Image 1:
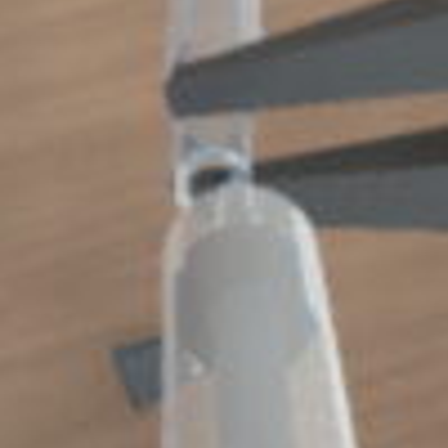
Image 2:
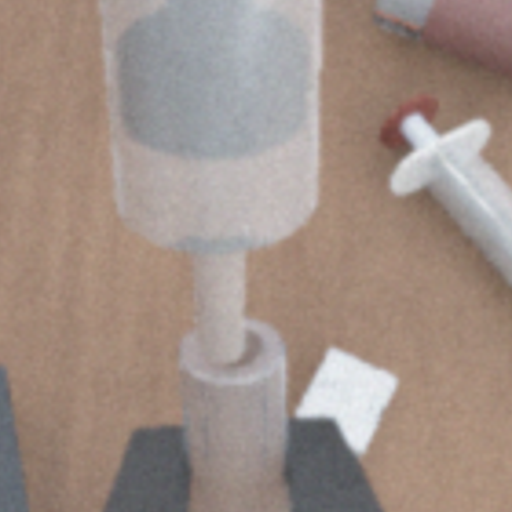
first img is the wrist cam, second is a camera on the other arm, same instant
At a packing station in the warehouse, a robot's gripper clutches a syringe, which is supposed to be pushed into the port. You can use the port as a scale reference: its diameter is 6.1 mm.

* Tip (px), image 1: (235, 195)
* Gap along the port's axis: 2.0 mm
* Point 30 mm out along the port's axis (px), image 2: (219, 63)

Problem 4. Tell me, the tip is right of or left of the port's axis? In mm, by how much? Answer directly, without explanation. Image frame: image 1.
Right, 2.9 mm
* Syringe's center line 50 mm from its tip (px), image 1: (253, 401)
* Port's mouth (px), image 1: (211, 186)
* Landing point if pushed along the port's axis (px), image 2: (221, 366)
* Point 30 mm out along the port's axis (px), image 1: (208, 299)
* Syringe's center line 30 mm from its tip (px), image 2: (212, 63)
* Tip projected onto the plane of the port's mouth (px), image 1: (235, 189)
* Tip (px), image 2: (220, 349)

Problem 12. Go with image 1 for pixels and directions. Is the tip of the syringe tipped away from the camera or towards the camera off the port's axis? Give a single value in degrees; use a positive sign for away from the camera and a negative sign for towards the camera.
1
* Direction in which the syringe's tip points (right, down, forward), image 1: [-0.05, -0.35, 0.94]

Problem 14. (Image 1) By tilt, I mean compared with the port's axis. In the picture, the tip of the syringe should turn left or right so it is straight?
right

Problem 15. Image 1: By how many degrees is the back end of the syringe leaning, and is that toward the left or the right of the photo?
2°, toward the right.
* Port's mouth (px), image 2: (231, 347)

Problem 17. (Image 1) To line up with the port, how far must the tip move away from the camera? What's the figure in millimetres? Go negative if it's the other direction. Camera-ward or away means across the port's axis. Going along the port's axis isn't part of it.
-0.4

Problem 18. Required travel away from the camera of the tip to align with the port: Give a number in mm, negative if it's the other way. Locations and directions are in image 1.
-0.4

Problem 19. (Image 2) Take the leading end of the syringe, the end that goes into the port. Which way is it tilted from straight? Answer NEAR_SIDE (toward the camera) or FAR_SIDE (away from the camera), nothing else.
FAR_SIDE

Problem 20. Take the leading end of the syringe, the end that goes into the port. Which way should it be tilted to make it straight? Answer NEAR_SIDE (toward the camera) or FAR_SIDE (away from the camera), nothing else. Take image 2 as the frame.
NEAR_SIDE
